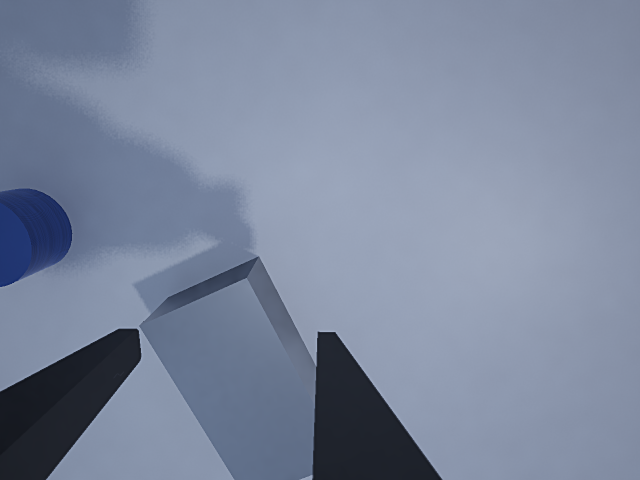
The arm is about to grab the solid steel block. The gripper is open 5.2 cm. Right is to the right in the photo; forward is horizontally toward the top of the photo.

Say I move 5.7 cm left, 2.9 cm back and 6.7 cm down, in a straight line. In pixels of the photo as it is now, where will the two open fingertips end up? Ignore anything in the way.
[90, 328] and [200, 330]

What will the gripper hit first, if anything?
The solid steel block

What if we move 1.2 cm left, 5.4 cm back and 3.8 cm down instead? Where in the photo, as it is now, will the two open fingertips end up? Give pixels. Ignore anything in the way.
[166, 414] and [290, 416]

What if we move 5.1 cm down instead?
[194, 282] and [319, 284]

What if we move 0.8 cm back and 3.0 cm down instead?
[179, 323] and [318, 325]

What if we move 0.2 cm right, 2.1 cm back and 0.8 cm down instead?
[163, 390] and [323, 393]

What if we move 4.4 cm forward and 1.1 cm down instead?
[140, 189] and [317, 192]
